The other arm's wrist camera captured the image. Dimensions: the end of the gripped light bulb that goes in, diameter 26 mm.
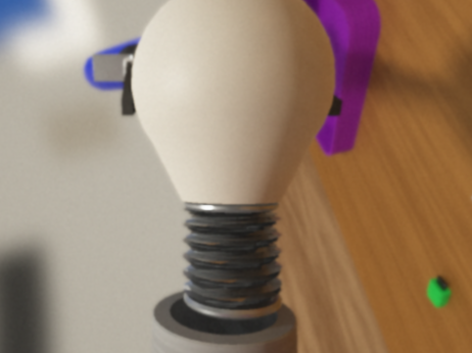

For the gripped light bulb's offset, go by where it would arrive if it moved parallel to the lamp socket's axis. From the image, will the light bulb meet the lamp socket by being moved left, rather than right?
Yes
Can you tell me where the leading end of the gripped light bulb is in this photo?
(231, 301)
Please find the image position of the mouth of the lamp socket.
(222, 310)
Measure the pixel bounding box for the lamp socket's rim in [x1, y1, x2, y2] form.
[169, 292, 277, 334]
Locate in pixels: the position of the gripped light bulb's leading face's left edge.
(187, 298)
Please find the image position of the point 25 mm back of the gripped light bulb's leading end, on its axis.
(230, 204)
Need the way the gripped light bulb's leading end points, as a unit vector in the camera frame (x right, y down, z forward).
[0.00, 1.00, -0.08]
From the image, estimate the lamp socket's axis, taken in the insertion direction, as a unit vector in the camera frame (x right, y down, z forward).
[0.00, 1.00, -0.07]
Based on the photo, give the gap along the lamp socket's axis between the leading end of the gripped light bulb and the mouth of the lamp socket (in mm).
2.3 mm
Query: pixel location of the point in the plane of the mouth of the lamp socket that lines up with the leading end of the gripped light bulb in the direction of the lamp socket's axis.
(232, 310)
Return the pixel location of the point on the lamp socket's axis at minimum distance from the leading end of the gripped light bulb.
(222, 301)
